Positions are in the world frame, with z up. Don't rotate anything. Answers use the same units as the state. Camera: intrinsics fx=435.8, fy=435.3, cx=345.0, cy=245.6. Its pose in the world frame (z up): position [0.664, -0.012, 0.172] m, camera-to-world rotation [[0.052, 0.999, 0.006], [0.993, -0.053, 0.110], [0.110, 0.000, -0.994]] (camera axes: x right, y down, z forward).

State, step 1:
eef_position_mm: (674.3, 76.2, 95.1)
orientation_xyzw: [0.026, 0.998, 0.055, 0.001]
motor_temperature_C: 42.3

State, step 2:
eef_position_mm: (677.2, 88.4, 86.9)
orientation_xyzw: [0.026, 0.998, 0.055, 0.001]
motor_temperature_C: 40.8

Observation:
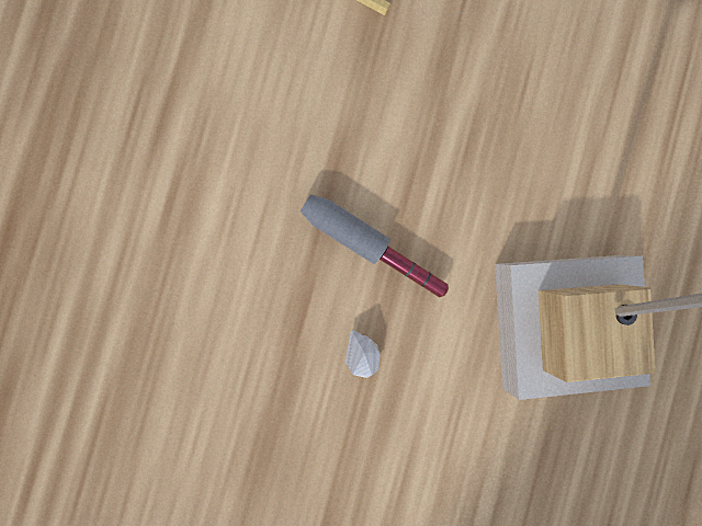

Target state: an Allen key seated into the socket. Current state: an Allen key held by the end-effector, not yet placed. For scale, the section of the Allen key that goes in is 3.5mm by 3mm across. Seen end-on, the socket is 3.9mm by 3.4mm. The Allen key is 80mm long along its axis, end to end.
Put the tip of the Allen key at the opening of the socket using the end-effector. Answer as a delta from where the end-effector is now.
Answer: (1.8, 4.4, -1.5)

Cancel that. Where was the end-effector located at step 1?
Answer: (674.3, 76.2, 95.1)

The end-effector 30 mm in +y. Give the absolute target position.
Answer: (677.2, 118.4, 86.9)
